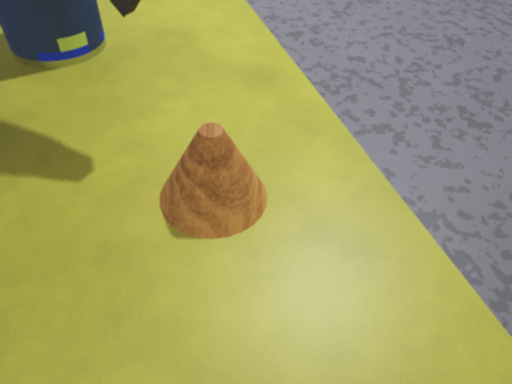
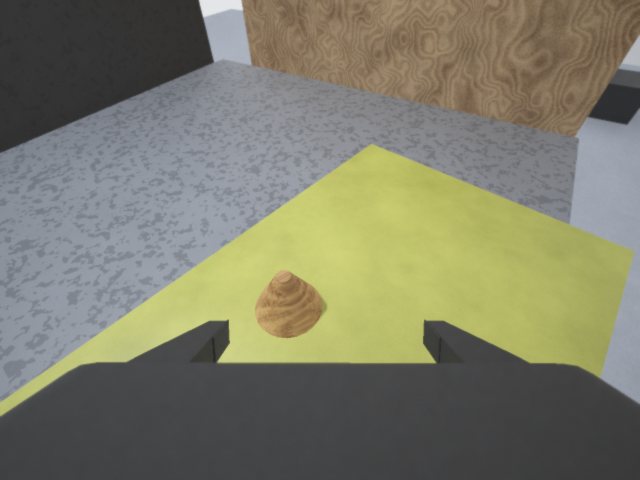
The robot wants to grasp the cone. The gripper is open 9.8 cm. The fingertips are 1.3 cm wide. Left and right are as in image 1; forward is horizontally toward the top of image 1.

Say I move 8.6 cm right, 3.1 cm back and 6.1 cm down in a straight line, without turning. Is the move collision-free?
Yes.
